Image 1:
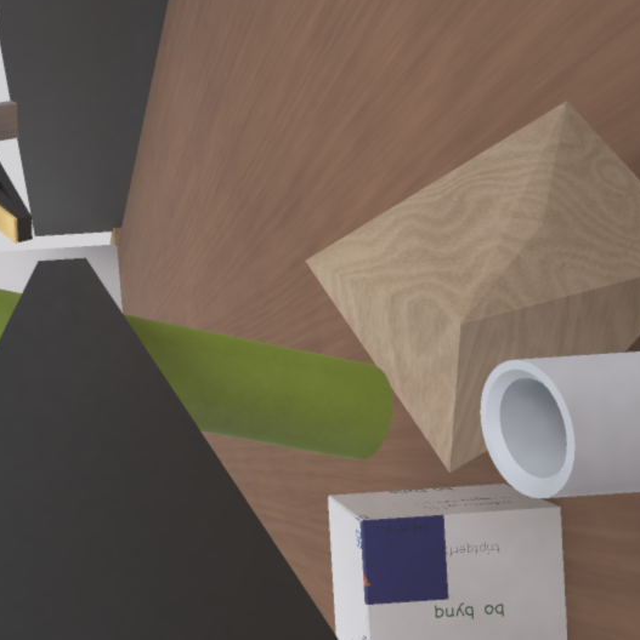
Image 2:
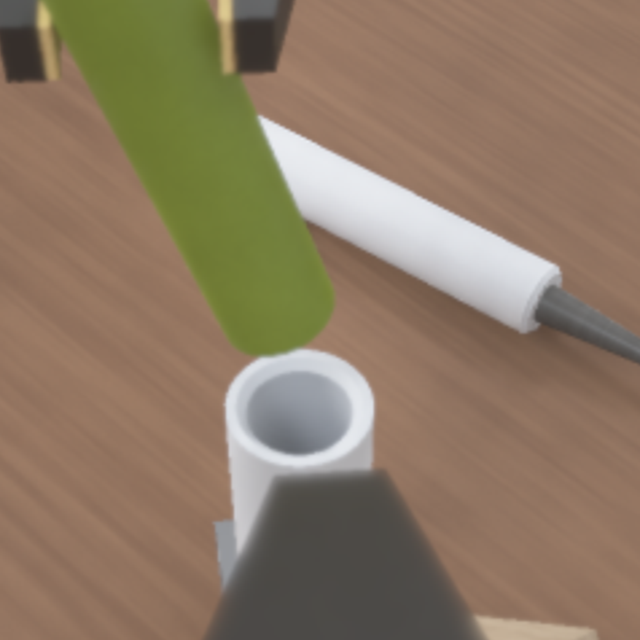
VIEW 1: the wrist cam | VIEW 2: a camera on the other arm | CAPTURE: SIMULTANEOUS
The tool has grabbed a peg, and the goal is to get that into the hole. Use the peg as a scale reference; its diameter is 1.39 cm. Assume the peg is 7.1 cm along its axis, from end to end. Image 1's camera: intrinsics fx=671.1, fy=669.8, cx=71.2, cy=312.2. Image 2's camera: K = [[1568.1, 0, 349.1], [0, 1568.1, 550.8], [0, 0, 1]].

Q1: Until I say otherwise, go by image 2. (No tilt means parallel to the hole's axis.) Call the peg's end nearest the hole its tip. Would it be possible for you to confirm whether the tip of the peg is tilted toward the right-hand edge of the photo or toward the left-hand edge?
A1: It is tilted toward the right-hand edge.
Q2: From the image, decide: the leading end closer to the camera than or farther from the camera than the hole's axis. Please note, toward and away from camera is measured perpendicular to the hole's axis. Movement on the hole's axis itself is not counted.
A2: closer
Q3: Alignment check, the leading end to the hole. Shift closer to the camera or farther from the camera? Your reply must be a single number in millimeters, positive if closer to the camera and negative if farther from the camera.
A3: -3.0
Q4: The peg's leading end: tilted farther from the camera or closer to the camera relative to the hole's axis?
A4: farther
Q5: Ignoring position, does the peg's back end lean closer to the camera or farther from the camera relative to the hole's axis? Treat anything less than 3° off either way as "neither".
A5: neither
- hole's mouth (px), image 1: x=522, y=427
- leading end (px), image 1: x=362, y=411
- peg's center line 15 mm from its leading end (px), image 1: x=264, y=392
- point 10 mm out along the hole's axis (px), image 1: x=453, y=432
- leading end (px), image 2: x=278, y=309
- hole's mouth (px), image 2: x=299, y=406
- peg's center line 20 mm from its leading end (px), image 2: x=221, y=194
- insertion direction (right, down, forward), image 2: [-0.01, 0.55, 0.84]
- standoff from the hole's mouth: 22.0 mm
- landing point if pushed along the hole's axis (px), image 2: x=282, y=425
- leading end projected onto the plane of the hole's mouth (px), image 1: x=514, y=401
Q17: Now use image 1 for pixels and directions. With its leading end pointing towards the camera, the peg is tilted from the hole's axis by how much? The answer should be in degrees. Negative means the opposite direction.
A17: -9
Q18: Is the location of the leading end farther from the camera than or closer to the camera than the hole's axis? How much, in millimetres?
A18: 0.7 mm farther
